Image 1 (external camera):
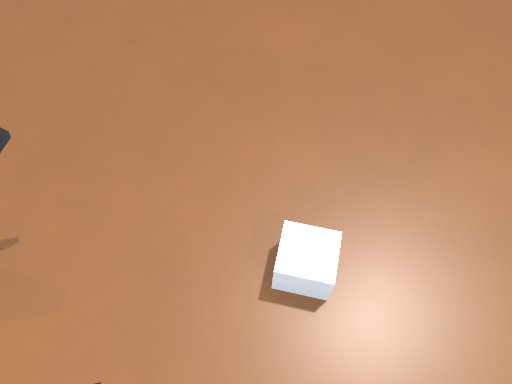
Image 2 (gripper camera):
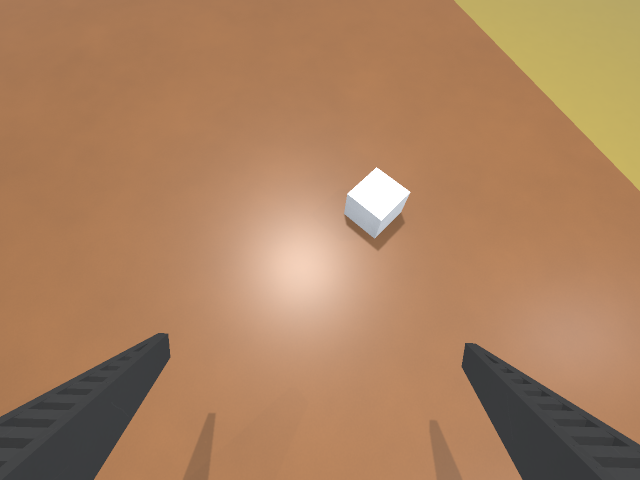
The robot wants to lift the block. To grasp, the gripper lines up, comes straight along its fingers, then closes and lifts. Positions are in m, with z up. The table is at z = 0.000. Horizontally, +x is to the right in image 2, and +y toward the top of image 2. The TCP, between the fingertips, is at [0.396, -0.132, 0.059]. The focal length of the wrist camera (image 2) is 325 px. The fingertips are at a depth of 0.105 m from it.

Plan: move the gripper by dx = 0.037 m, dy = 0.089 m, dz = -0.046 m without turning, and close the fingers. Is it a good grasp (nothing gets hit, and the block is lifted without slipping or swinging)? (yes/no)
yes

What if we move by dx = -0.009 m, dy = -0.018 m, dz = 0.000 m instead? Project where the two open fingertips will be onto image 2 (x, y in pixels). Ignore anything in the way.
[127, 409] and [445, 420]

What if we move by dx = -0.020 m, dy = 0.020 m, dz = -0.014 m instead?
[141, 296] and [386, 304]

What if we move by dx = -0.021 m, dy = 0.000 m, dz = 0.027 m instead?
[39, 329] and [424, 342]

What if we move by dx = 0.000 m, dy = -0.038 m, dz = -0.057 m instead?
[204, 456] and [425, 463]
